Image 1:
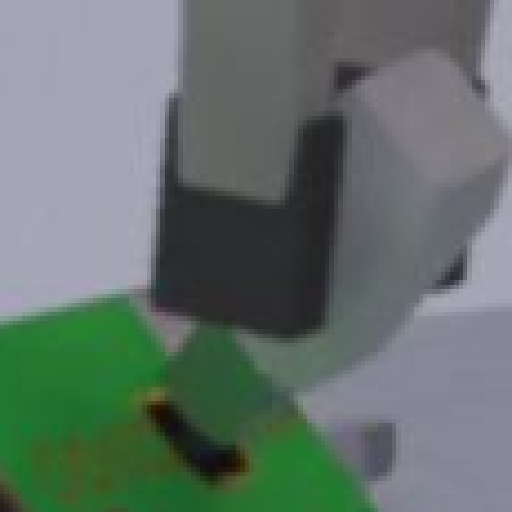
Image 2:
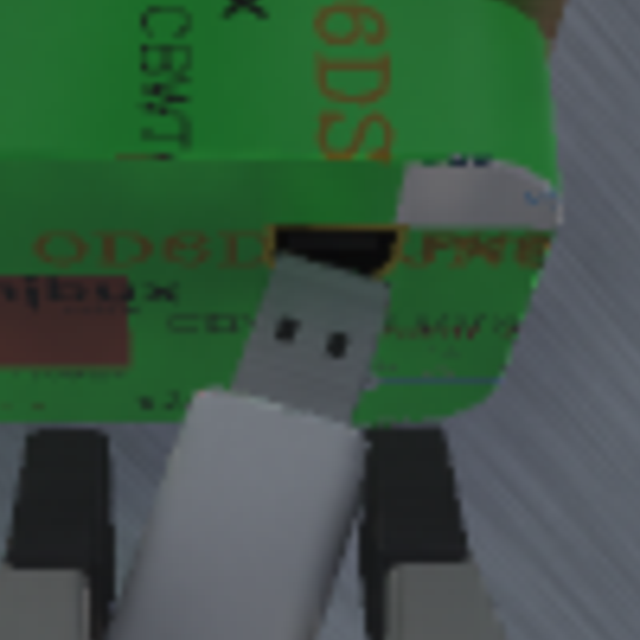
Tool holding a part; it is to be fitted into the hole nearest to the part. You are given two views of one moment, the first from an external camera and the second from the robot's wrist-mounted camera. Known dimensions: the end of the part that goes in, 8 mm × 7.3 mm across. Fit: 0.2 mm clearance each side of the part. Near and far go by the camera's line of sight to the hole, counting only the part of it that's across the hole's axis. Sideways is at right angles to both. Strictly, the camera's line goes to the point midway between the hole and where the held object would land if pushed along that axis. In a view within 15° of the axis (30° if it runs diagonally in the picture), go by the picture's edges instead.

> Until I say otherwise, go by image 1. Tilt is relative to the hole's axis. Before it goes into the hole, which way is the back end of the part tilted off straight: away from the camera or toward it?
The back end is tilted 18° toward the camera.
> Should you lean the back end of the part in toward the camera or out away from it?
away
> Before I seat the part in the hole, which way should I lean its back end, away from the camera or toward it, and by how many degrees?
Away from the camera, by 18 degrees.
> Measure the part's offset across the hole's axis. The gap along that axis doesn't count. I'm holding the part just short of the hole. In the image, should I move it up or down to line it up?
down
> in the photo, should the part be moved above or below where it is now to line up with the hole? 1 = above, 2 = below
2
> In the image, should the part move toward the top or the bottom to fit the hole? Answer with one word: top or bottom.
bottom
